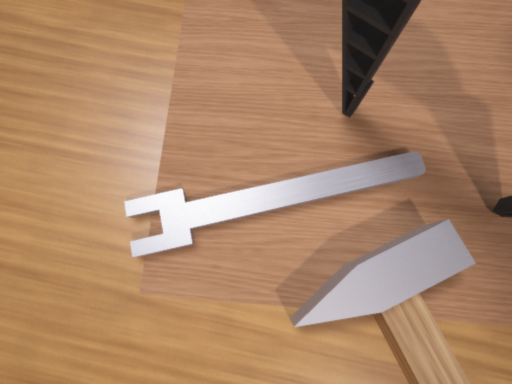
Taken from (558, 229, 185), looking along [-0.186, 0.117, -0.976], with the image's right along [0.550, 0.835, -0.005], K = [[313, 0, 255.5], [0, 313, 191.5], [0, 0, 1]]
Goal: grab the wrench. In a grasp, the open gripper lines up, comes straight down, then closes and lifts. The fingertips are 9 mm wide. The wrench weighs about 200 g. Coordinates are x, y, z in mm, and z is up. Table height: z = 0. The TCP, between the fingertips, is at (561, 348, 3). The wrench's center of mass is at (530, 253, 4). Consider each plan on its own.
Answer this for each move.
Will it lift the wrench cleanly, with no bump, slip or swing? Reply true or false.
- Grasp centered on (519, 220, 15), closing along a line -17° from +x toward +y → false
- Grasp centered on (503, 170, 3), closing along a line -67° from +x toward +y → false
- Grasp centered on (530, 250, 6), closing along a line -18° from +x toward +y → true
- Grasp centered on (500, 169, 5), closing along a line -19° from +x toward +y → false
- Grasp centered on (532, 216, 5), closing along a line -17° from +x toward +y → true
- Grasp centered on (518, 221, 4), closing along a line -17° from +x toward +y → true
